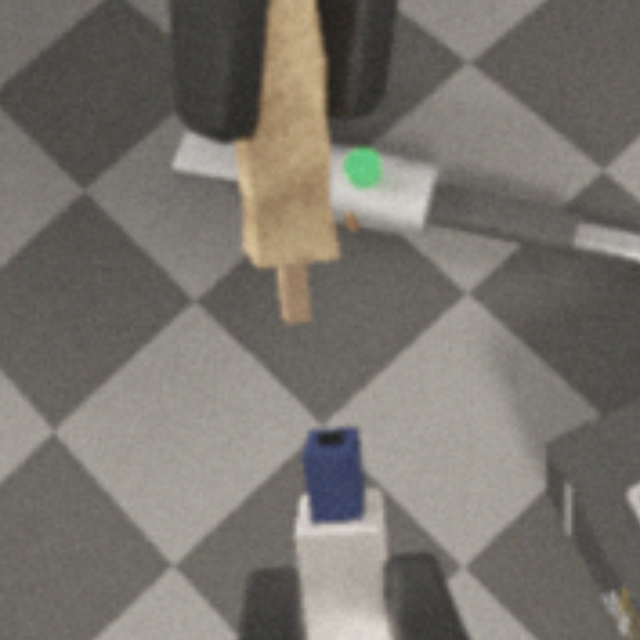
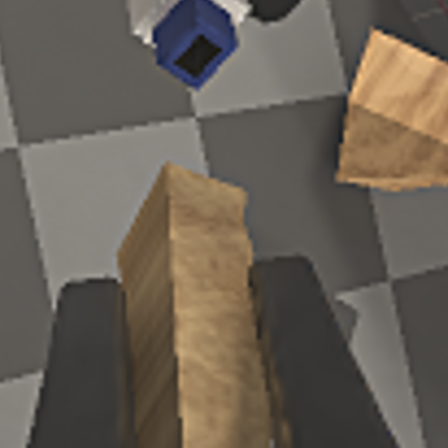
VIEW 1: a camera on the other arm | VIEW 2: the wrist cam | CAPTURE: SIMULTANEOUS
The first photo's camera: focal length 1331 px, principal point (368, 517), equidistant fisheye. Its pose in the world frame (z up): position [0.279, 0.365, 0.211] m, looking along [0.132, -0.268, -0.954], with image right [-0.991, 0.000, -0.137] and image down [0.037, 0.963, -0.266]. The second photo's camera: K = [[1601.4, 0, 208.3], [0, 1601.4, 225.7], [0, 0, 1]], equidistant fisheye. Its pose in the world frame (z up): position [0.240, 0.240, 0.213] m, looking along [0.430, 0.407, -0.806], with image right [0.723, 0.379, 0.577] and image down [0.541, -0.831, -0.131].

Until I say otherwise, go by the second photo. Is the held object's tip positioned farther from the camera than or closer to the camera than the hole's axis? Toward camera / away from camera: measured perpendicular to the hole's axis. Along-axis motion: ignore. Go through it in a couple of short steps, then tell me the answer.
The second photo: tip at (177, 182), hole at (198, 56)
The first photo: tip at (296, 318), hole at (331, 438)
Let g be the gap along the axis, d the offset away from the second photo's camera, and s the offset to the right in the second photo
s ≈ -4.2 mm
In the second photo it looks 12.0 mm out along the axis: 0.46 g + 0.89 d + 0.02 s = 12.0
In the first photo it looks 13.1 mm out along the axis: 0.93 g + 0.27 d - 0.24 s = 13.1
Solving: g = 10.7 mm, d = 8.1 mm
Final answer: Farther

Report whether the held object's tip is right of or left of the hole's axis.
Left

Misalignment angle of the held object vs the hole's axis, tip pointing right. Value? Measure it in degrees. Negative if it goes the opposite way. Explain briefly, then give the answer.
Tip at (177, 182)
30 mm back along its center line: (190, 374)
If it were straight, that would be at (204, 366)
The difference has a component of 15.9 px left
At about 11.82 px/mm, that's 15.9 / 11.82 = 1.3 mm
Its back end leans asin(1.3 / 30) = 2° that way, so its tip points right
Final answer: 2
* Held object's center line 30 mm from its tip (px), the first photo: (271, 37)
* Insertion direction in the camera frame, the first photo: [0.09, 0.90, 0.42]
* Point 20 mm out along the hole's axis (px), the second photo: (217, 153)
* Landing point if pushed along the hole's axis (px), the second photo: (169, 130)
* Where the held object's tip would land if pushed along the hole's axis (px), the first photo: (307, 411)
